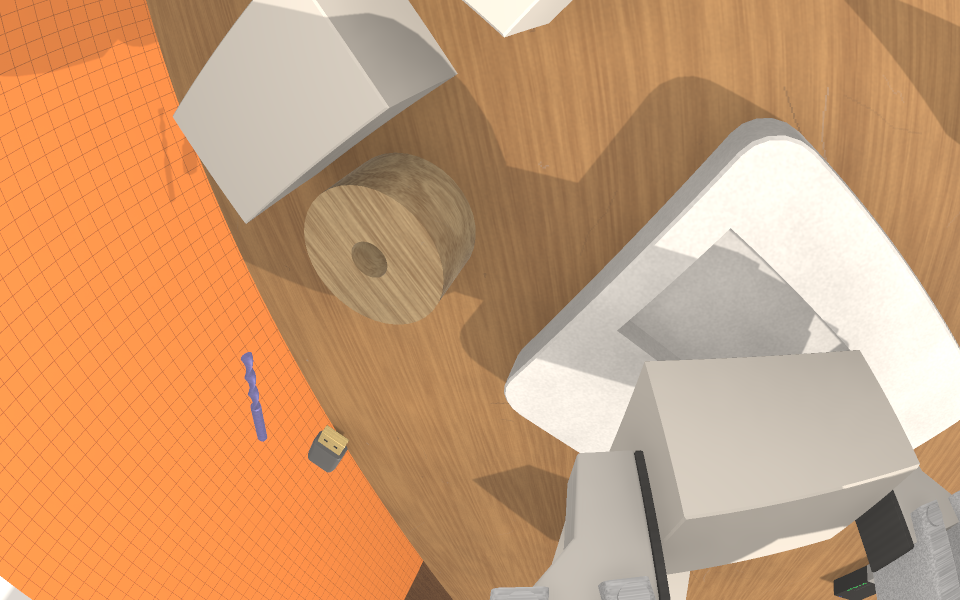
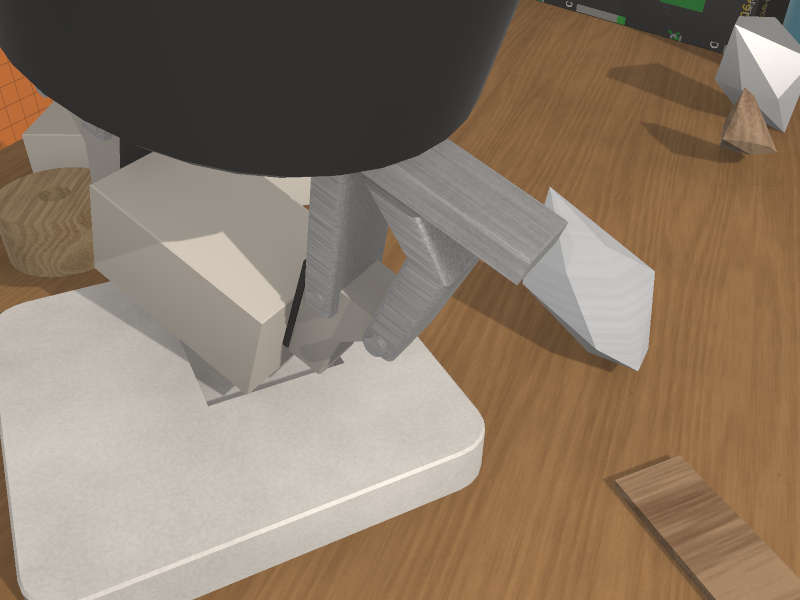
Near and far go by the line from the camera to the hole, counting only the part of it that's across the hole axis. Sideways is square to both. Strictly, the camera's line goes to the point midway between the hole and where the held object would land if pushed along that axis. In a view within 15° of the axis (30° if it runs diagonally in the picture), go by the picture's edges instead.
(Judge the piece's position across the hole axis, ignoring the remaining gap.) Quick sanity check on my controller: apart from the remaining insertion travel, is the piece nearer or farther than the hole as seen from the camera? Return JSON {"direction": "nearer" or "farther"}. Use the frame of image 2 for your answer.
{"direction": "nearer"}

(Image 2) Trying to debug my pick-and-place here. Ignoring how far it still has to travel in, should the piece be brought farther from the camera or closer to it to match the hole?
Farther

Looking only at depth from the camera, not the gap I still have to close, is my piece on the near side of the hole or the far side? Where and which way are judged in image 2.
It's on the near side.

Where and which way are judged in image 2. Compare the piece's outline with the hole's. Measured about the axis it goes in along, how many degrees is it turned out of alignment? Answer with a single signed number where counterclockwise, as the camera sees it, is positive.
+29 degrees

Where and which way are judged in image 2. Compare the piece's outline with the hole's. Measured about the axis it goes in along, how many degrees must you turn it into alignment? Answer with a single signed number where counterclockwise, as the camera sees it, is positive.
-29 degrees

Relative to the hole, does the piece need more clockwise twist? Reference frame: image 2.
Yes.

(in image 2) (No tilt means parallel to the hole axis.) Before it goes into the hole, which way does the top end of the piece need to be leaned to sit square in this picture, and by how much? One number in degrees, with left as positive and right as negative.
10°

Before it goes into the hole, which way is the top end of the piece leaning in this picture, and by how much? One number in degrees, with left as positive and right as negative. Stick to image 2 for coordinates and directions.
-10°

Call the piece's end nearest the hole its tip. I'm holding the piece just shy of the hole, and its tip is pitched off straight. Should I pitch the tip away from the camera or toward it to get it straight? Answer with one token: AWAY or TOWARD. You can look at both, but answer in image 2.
TOWARD

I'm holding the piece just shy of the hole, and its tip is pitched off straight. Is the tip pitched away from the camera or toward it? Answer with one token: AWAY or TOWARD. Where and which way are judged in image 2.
AWAY

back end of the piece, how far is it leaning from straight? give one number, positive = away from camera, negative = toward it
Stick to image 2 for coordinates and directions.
-17°

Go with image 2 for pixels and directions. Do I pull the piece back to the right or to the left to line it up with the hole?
right

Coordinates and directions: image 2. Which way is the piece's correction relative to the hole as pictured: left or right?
Right
